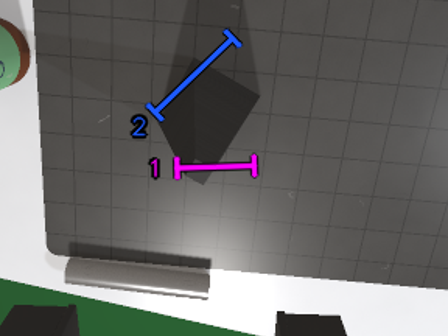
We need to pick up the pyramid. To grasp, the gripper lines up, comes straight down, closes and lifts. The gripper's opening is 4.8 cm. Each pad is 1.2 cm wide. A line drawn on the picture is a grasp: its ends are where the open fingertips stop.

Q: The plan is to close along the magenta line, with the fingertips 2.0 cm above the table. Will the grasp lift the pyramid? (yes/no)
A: no
